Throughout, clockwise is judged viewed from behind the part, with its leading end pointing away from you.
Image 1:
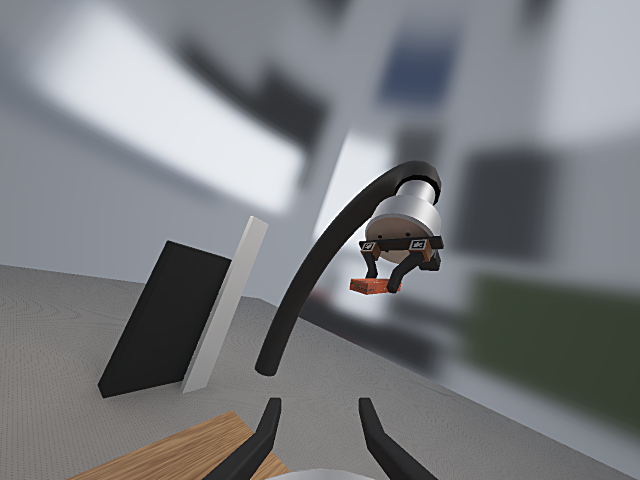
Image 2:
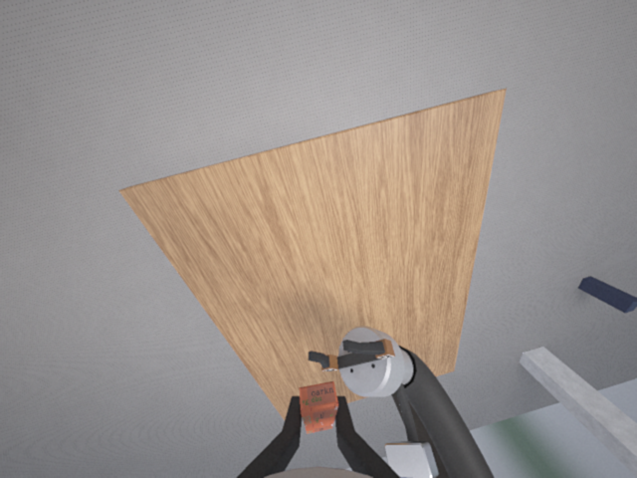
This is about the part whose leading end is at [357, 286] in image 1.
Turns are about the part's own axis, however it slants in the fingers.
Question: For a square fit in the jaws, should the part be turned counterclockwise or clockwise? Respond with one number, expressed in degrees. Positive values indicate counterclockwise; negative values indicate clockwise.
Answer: -9
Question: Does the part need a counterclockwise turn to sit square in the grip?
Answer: No
